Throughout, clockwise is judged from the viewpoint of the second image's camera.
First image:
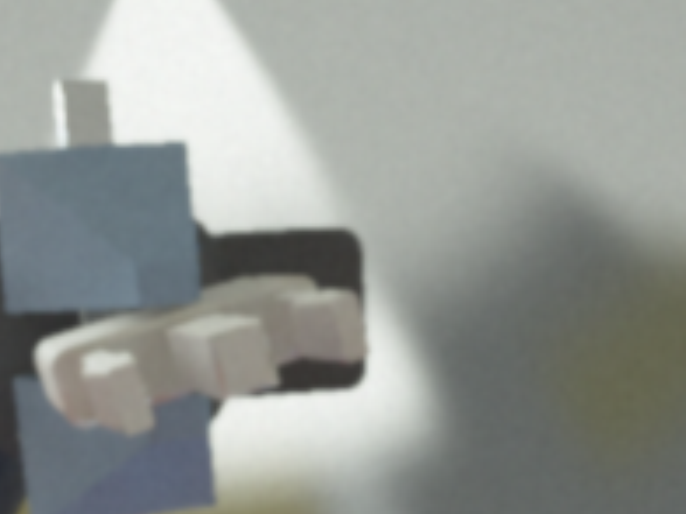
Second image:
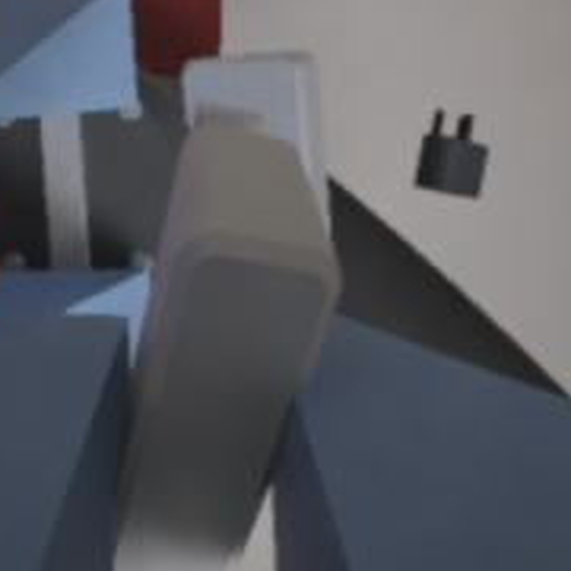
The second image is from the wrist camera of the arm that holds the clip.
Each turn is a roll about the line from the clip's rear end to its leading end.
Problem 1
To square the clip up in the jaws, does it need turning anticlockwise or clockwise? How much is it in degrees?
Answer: 12 degrees anticlockwise
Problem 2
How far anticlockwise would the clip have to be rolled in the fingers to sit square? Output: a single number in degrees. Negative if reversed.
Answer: 12
